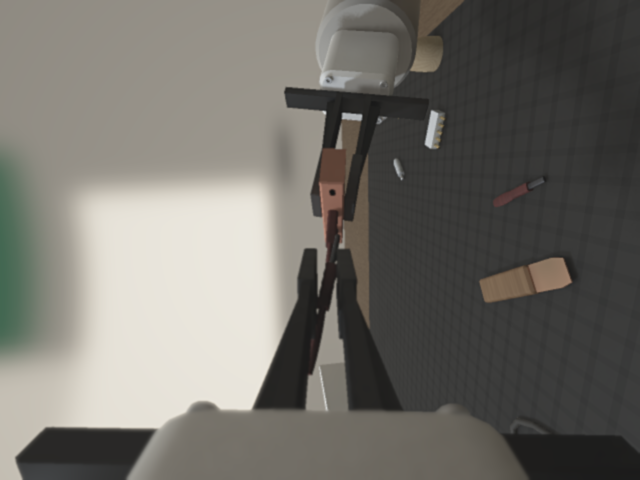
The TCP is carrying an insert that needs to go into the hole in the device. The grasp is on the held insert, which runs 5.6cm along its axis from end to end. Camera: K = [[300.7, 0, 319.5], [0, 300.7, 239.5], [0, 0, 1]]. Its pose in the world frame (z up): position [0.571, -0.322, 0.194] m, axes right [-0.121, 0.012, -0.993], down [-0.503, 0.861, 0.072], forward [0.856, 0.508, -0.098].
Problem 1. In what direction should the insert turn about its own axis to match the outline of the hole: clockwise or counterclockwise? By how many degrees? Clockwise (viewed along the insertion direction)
Can't tell exactly from this view: somewhere between 25 deg clockwise and 14 deg counterclockwise. I'd look again from closer, or from another side.
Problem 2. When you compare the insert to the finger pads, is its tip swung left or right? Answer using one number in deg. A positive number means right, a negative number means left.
12
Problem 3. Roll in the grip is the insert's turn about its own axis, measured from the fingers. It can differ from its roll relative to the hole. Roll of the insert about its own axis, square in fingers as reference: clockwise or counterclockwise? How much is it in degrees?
Can't tell exactly from this view: probably between 20 deg clockwise and 19 deg counterclockwise. A closer look or another angle would help.
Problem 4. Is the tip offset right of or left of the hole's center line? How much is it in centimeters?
right, 0.39 cm
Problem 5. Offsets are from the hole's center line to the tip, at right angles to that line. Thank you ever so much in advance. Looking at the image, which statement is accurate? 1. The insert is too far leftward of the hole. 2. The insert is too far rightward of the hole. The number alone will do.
2
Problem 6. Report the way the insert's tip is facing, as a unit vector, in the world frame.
[0.81, -0.50, -0.32]
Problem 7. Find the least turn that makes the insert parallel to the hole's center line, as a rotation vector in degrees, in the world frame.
[-5, -6, -3]
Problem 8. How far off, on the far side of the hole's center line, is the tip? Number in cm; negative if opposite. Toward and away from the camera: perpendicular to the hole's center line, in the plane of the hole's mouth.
0.40
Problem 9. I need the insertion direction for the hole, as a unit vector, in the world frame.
[0.81, -0.55, -0.19]
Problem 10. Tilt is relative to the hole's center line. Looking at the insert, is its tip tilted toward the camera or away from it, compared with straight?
away
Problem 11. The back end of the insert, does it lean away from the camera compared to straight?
No
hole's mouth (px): (332, 192)
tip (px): (338, 236)
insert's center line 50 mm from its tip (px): (312, 356)
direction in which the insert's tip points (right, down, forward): [0.21, -0.86, 0.47]
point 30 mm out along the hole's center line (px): (327, 253)
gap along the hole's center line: 1.99 cm
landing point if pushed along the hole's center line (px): (340, 198)
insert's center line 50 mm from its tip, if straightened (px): (330, 360)
